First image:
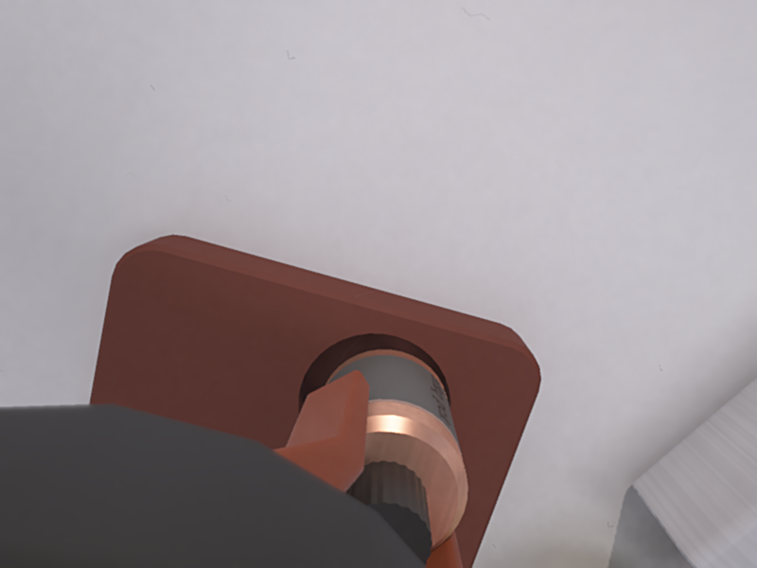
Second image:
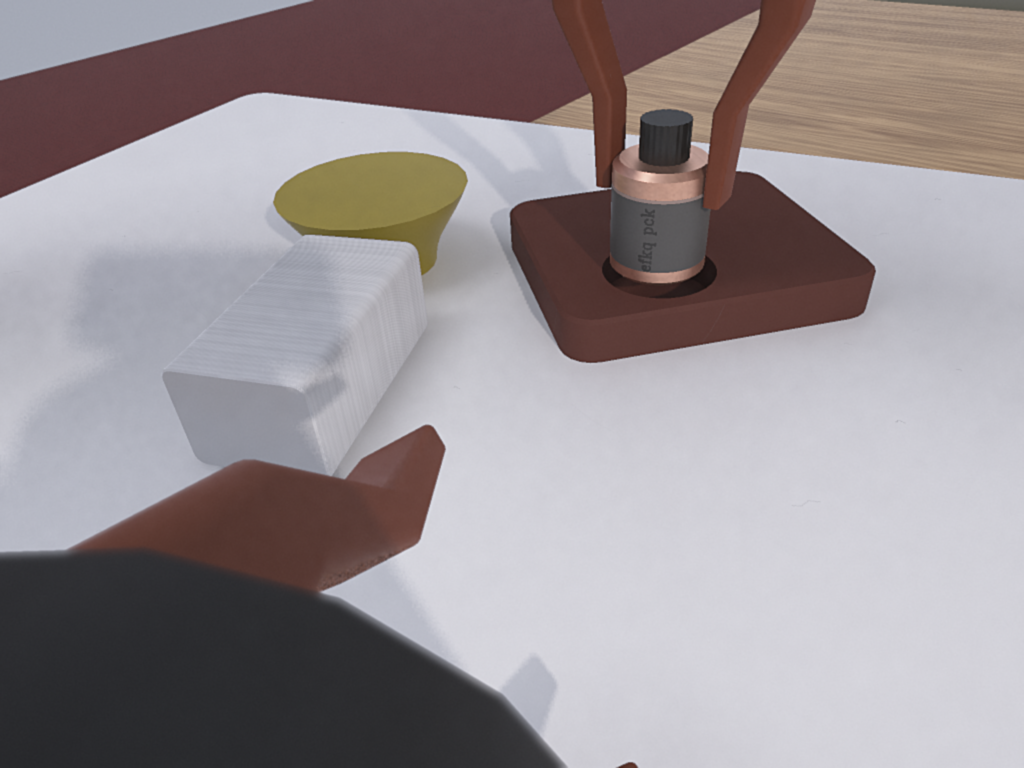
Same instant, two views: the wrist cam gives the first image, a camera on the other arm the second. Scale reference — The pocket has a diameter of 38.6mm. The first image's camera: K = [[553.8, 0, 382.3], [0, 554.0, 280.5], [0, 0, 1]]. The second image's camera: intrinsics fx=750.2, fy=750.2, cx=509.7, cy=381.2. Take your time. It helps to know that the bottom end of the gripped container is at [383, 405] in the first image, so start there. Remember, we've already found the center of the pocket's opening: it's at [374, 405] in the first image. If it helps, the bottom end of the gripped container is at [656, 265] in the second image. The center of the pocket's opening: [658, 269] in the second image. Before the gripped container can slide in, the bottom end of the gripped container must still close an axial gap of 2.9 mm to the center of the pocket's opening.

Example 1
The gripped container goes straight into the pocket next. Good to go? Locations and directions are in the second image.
Yes. It's lined up and straight, so guide it straight in.
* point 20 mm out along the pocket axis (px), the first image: [373, 447]
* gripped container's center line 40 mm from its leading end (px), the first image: [384, 508]
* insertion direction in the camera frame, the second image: [0.06, 0.79, 0.61]
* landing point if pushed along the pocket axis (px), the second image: [655, 272]
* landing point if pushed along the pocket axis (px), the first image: [383, 400]
